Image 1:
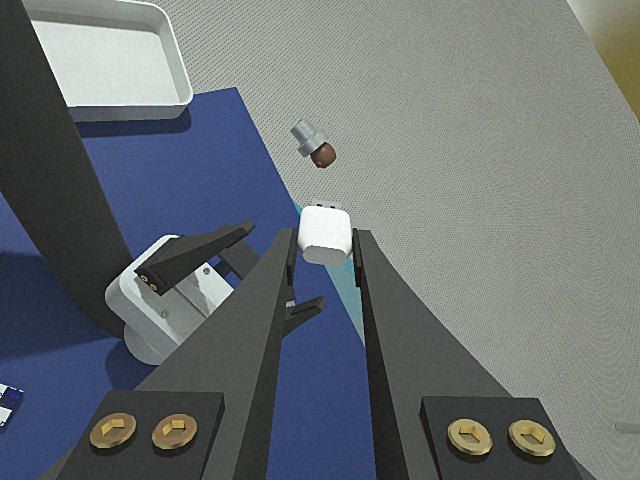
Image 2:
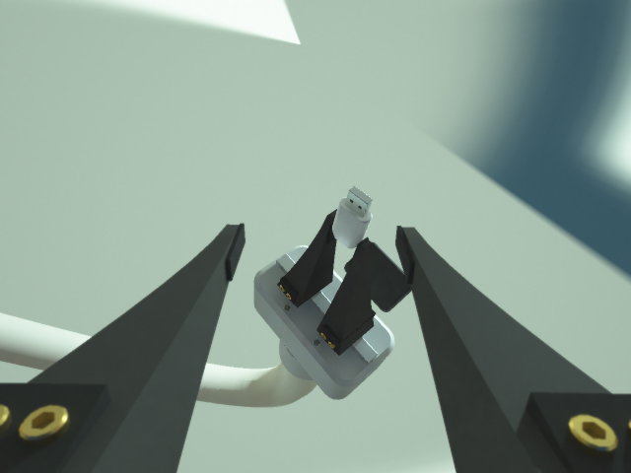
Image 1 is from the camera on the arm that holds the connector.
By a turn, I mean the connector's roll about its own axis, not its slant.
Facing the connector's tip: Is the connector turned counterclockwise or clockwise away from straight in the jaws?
counterclockwise

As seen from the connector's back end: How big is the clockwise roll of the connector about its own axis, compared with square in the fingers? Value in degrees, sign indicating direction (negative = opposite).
8

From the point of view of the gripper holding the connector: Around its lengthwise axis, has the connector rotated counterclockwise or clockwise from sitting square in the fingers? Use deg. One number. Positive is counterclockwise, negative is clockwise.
-8

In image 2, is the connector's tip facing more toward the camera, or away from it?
toward
